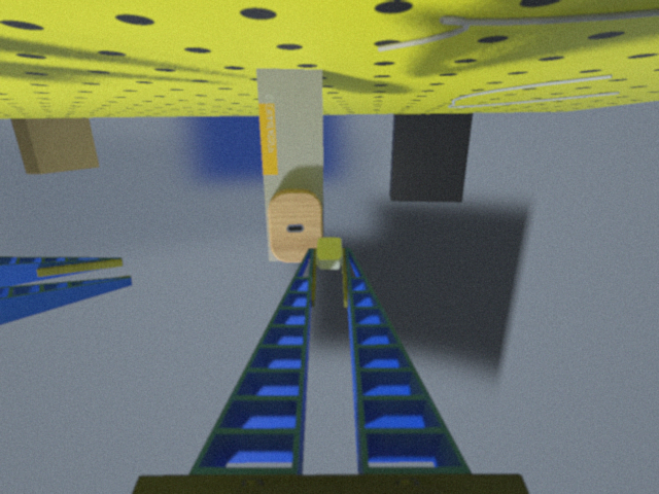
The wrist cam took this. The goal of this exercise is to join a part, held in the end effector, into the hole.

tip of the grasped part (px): (329, 239)
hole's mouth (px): (295, 228)
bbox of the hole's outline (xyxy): [288, 225, 302, 230]
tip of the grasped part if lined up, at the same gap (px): (297, 241)
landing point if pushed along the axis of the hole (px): (323, 226)
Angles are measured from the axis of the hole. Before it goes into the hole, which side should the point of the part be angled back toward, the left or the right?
It should be angled back toward the left.
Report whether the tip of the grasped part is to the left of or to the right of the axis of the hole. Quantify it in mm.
right, 17 mm
